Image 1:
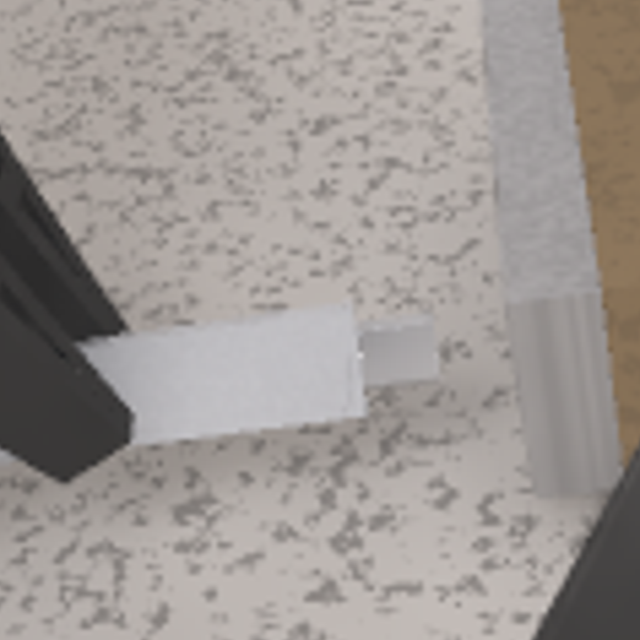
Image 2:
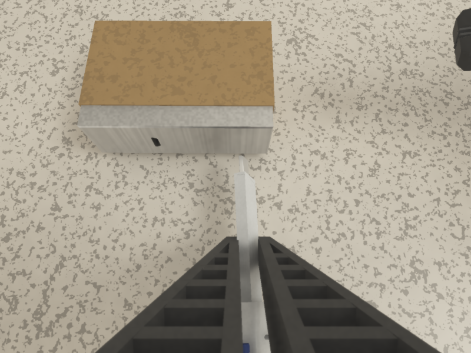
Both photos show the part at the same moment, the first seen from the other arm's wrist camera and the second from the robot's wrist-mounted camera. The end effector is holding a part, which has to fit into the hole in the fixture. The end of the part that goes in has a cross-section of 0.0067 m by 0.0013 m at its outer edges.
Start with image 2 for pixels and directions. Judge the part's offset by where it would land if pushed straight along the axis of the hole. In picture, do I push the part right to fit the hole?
No
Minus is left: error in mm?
32.6 mm
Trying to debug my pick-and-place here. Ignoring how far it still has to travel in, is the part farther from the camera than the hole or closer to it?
Closer
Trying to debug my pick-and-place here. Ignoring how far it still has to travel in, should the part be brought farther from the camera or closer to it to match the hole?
Farther
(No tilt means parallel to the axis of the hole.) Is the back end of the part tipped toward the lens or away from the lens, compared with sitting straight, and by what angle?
Toward the lens, 2°
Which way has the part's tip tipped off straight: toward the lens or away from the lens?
Away from the lens, by 2°.
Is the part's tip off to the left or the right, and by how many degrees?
The left, 2°
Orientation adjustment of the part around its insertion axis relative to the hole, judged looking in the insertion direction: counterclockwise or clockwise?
clockwise
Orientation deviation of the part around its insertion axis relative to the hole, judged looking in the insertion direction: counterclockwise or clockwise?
counterclockwise
